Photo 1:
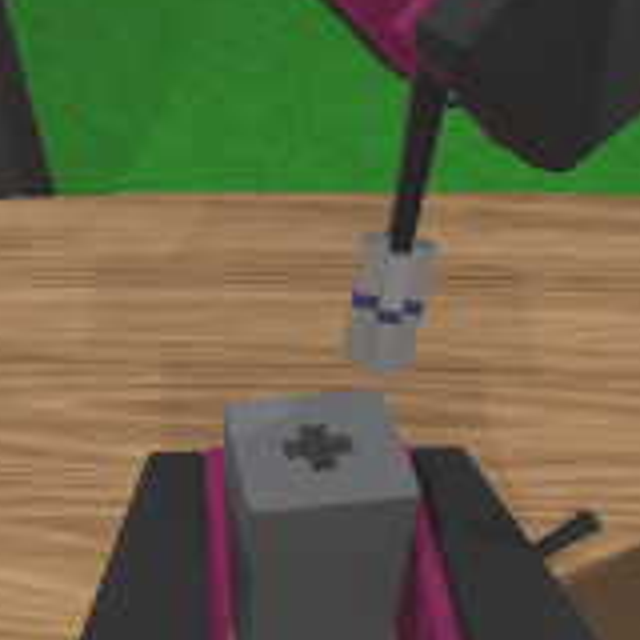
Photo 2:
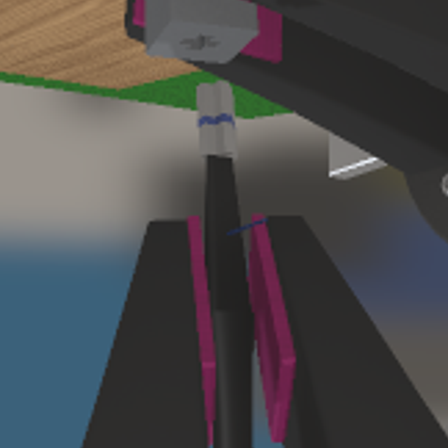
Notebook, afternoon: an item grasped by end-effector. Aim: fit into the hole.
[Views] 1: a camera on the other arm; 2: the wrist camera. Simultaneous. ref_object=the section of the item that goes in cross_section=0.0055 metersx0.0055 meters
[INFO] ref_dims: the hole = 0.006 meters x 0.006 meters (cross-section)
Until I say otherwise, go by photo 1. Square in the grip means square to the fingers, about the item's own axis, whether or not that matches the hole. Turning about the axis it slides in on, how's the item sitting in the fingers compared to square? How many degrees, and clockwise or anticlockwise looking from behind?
32 degrees clockwise

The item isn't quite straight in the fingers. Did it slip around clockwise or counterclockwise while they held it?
It slipped around clockwise, 32 degrees.

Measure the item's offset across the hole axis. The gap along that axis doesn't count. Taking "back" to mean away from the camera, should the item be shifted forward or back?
forward

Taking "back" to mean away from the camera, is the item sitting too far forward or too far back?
too far back

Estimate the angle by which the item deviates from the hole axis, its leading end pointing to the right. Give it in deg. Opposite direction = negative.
-5

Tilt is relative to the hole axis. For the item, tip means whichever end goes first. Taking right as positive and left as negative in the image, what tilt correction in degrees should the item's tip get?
5°

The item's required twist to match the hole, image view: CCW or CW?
CCW
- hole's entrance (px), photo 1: (318, 446)
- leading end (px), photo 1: (375, 360)
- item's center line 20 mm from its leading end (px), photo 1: (419, 136)
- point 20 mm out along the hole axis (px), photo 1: (333, 244)
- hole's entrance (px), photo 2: (200, 43)
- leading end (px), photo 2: (214, 87)
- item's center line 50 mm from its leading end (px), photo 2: (232, 429)
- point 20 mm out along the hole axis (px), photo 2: (205, 165)
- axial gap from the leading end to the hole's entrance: 9 mm
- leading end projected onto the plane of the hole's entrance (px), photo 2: (211, 33)
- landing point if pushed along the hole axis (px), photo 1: (366, 444)
